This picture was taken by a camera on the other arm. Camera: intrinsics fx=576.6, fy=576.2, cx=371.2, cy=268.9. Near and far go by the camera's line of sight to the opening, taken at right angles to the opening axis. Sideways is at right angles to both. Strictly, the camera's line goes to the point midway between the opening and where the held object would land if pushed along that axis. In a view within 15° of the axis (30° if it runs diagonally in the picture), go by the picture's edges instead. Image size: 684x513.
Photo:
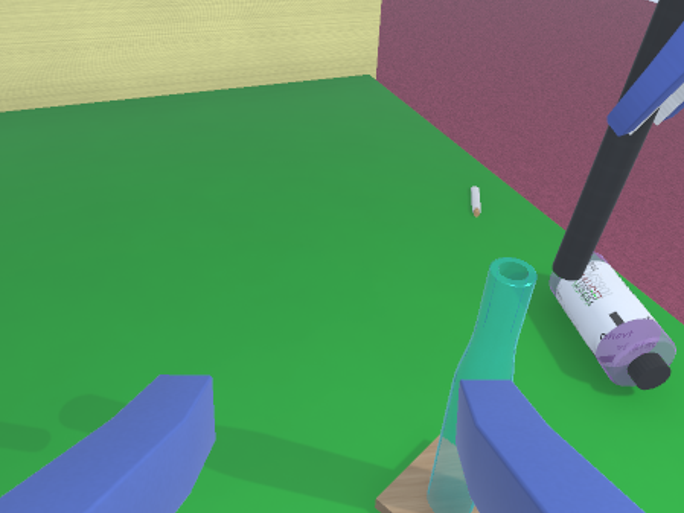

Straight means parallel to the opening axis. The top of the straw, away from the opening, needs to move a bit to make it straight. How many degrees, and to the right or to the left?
3° to the left

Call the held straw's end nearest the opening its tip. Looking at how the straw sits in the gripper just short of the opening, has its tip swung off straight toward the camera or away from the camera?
Its tip has swung 5° away from the camera.

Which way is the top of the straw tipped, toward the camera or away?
toward

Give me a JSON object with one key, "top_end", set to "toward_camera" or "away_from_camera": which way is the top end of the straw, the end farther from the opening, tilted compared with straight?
{"top_end": "toward_camera"}

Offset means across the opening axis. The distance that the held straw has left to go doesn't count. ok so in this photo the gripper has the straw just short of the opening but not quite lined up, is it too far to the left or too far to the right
too far to the right

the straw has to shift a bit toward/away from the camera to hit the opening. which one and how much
away, 14 mm

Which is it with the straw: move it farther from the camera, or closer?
Move it farther from the camera, 14 mm.
